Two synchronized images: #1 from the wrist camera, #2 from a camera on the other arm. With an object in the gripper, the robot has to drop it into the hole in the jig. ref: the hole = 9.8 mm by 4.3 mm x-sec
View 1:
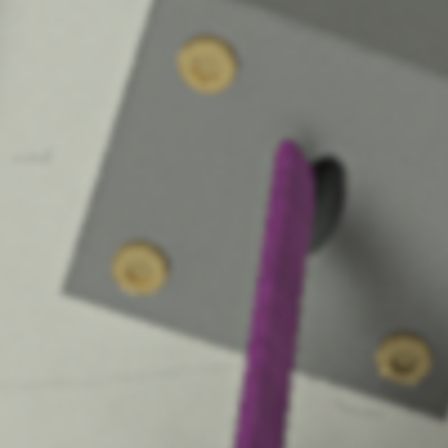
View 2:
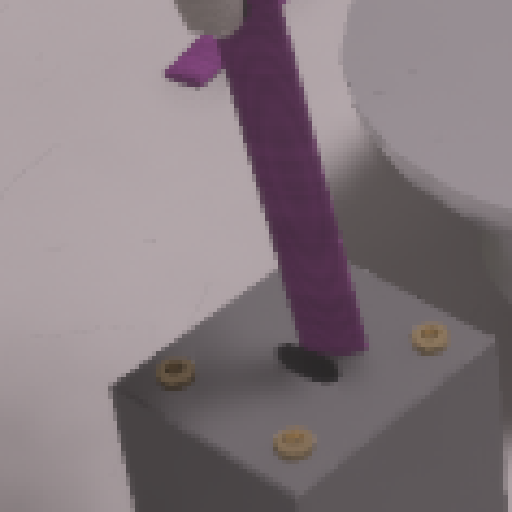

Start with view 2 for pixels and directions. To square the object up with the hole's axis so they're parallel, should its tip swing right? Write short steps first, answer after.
Tip at [335, 348]
30 mm back along its center line: [280, 144]
If it were straight, that would be at [310, 139]
The difference has a component of 29.6 px left
At about 9.29 px/mm, that's 29.6 / 9.29 = 3.2 mm
Its rear end leans asin(3.2 / 30) = 6° that way, so its tip points right
So: No
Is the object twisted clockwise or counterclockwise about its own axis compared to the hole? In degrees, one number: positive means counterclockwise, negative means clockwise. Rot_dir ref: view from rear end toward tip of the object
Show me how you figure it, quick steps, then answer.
Across its tip, its midline runs from [305, 345] to [364, 351]
Matched to the hole, that would run from [312, 337] to [357, 359]
So it's rolled about 23° counterclockwise
So: +23
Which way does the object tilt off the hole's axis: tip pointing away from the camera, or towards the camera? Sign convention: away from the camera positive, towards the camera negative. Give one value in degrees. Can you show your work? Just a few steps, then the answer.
Tip at [335, 348]
30 mm back along its center line: [280, 144]
If it were straight, that would be at [310, 139]
The difference has a component of 0.0 px towards the camera
At about 5.35 px/mm, that's 0.0 / 5.35 = 0.0 mm
Its rear end leans asin(0.0 / 30) = 0° that way
So: 0
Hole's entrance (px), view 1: [315, 206]
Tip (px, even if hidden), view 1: [294, 182]
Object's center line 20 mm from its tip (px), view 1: [275, 324]
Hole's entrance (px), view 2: [307, 363]
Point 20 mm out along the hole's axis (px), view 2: [290, 228]
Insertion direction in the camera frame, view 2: [0.02, 0.80, 0.60]
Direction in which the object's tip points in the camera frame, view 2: [0.12, 0.78, 0.61]
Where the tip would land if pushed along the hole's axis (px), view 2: [336, 361]
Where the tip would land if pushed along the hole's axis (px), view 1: [297, 171]
